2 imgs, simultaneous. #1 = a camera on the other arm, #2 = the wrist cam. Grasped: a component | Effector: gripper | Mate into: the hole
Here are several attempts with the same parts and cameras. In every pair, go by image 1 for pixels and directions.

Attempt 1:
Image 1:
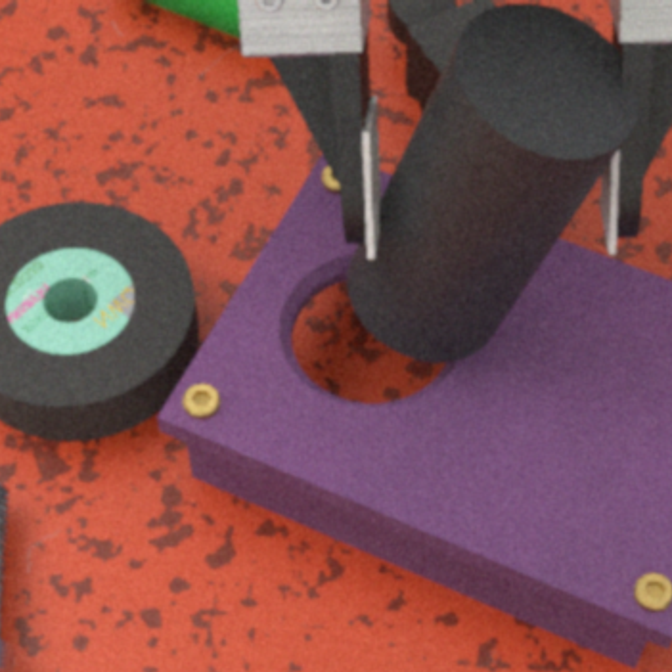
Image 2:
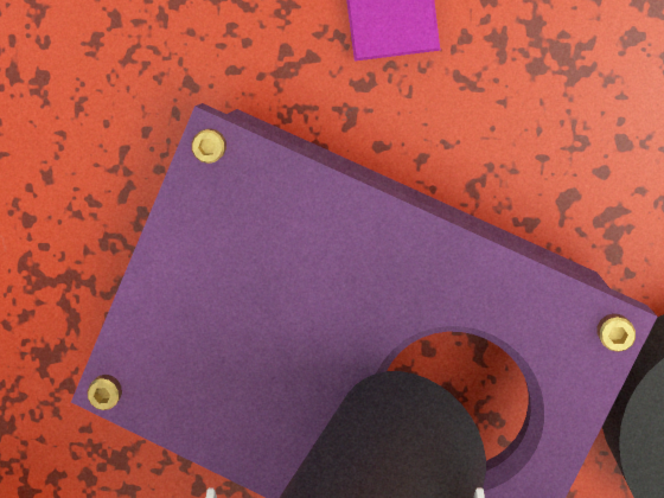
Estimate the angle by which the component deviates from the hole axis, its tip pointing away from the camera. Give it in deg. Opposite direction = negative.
0.3
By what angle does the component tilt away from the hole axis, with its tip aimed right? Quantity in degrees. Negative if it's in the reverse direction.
-15.7
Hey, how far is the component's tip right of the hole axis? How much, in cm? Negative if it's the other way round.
0.86

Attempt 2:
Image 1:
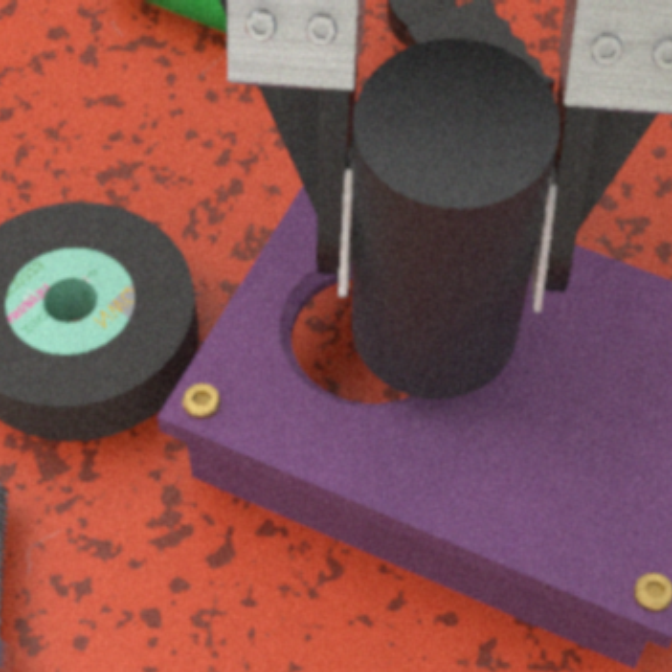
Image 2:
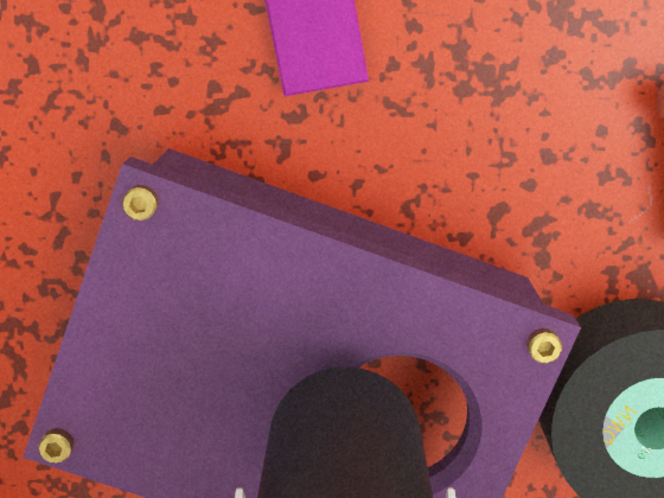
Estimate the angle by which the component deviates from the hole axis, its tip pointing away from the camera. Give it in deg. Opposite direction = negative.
4.7
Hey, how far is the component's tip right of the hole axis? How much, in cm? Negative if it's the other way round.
1.06

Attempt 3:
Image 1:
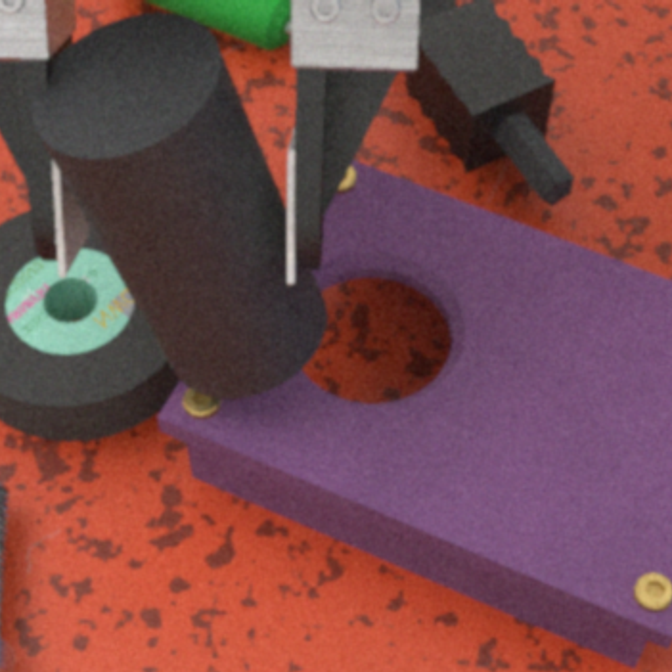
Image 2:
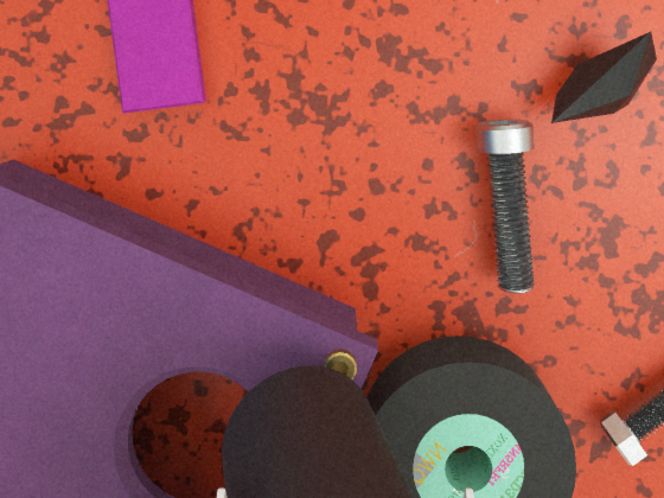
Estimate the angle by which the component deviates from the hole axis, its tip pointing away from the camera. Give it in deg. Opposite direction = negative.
-5.5
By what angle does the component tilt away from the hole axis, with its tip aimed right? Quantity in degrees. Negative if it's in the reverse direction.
14.6
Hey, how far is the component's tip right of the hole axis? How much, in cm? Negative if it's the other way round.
-2.10
